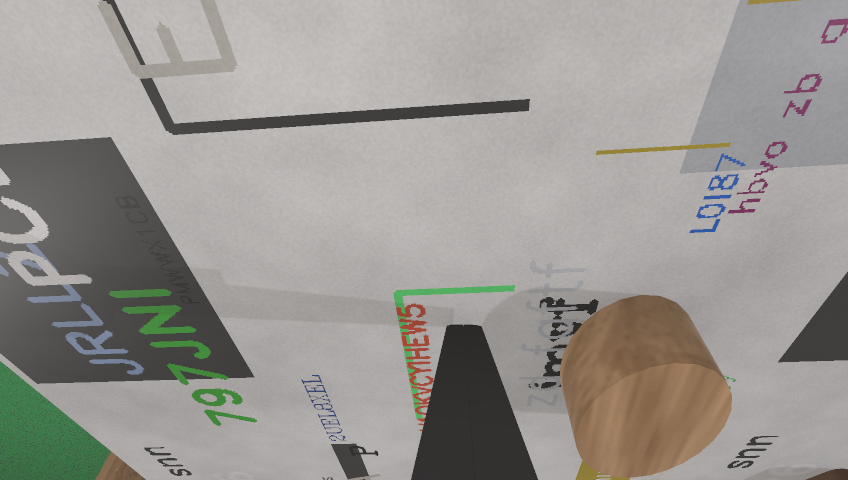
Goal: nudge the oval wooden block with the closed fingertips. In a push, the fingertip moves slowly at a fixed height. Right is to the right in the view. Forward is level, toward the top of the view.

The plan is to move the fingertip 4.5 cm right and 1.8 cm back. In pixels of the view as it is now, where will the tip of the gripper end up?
[599, 369]

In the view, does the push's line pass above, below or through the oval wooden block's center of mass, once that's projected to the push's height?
Through it

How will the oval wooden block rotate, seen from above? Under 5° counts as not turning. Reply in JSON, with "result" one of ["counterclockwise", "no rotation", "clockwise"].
{"result": "no rotation"}
